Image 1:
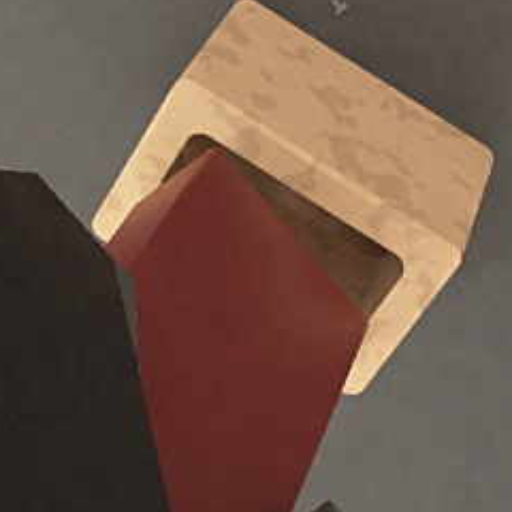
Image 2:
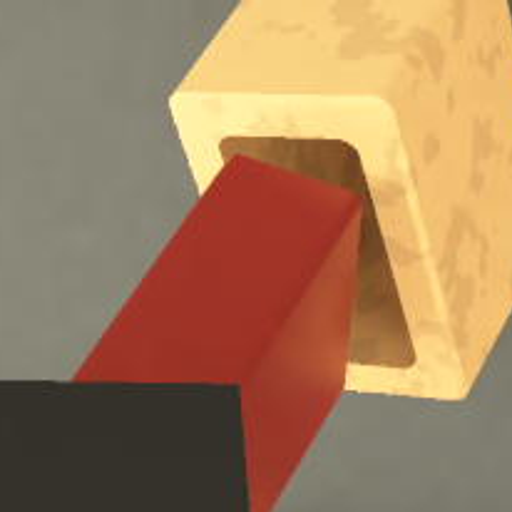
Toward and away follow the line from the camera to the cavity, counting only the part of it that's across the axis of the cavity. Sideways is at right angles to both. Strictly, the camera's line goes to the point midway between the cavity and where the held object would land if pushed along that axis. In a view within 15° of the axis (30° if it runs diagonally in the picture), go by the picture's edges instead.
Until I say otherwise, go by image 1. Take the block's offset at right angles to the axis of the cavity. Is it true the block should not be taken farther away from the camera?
Yes
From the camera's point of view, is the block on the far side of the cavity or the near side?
The far side
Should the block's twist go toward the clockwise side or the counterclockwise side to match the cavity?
counterclockwise
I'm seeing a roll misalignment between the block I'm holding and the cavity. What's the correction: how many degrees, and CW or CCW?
18.8° CCW
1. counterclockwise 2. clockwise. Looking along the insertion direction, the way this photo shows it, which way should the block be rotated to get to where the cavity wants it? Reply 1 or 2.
1
